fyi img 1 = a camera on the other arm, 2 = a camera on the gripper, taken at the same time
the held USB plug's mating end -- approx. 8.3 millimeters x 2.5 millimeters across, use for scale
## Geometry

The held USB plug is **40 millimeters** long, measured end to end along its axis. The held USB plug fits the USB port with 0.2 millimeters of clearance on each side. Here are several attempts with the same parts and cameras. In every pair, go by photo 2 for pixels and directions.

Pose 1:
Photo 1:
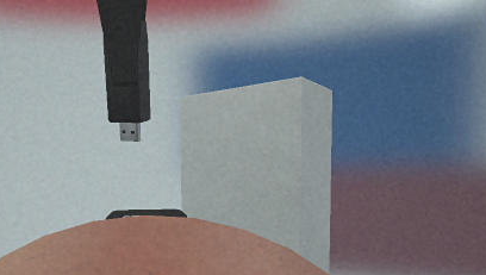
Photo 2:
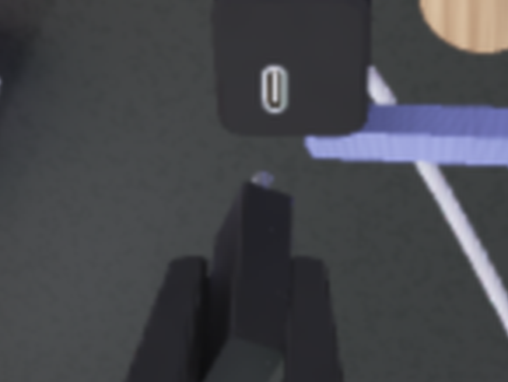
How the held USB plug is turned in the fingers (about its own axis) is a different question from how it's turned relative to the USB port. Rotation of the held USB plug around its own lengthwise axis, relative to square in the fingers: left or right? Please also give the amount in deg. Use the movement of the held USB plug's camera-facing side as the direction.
right, 24°
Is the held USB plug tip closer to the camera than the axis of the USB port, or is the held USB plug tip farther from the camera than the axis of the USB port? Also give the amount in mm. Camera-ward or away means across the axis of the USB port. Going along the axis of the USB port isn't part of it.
farther, 1 mm
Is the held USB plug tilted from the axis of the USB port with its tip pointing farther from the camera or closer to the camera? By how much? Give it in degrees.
0°
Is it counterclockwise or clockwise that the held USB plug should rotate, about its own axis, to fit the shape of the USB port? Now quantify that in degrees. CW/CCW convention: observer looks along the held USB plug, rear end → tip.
counterclockwise, 24°
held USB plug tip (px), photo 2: [256, 189]
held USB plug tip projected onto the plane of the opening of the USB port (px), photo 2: [265, 92]
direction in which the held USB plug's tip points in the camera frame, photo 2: [-0.02, -0.60, 0.80]
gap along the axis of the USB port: 29 mm

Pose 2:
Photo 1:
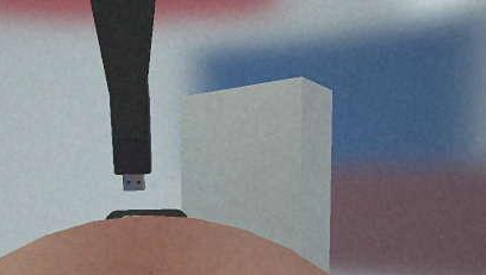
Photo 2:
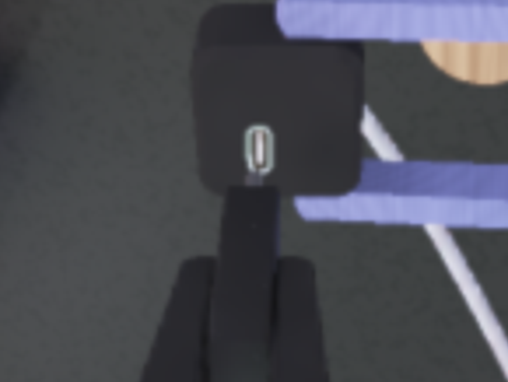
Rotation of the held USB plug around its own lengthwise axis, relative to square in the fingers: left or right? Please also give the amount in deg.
0°
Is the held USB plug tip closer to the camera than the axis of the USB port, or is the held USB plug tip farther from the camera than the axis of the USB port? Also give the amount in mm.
0 mm
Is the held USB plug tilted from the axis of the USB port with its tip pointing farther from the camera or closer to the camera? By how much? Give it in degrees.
0°
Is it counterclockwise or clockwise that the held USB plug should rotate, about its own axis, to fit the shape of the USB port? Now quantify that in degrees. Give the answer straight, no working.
0°
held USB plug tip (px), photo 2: [256, 189]
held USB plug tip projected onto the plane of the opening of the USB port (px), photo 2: [259, 149]
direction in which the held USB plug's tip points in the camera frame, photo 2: [-0.02, -0.60, 0.80]
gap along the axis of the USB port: 11 mm

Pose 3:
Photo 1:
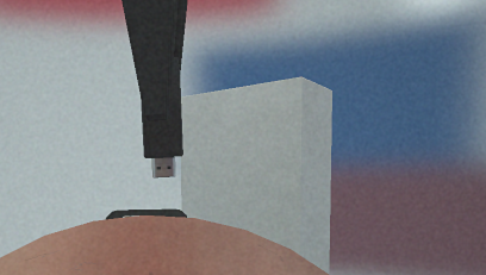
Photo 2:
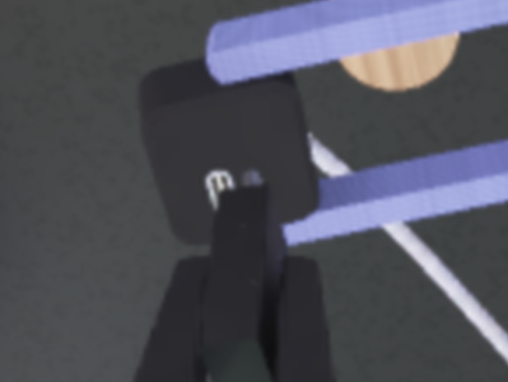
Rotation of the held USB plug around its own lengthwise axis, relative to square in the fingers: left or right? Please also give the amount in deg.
left, 12°
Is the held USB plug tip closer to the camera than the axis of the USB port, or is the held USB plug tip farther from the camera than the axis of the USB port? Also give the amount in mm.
closer, 12 mm
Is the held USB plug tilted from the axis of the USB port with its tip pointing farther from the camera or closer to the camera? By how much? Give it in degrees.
closer, 2°
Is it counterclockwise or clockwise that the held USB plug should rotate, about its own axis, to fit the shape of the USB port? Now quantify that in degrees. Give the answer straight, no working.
clockwise, 3°
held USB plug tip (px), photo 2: [255, 189]
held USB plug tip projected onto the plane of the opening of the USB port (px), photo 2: [243, 134]
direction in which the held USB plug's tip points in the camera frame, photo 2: [-0.02, -0.60, 0.80]
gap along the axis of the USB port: 17 mm

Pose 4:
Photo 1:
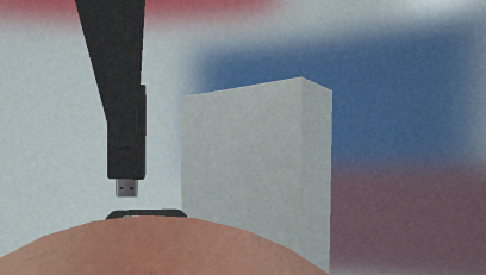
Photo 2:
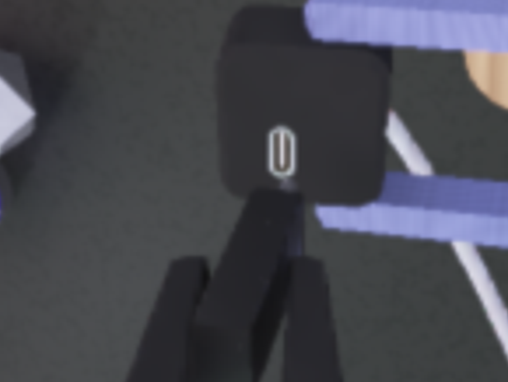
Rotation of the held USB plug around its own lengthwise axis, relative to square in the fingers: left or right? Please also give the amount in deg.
0°
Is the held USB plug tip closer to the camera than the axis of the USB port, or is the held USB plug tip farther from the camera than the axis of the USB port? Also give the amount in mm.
farther, 2 mm
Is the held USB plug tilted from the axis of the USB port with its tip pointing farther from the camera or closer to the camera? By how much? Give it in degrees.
farther, 2°
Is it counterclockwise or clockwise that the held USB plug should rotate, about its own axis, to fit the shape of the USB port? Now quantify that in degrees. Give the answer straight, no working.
clockwise, 1°
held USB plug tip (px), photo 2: [288, 198]
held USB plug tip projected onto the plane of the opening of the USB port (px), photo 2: [294, 166]
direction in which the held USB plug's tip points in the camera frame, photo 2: [0.17, -0.52, 0.84]
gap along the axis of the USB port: 9 mm
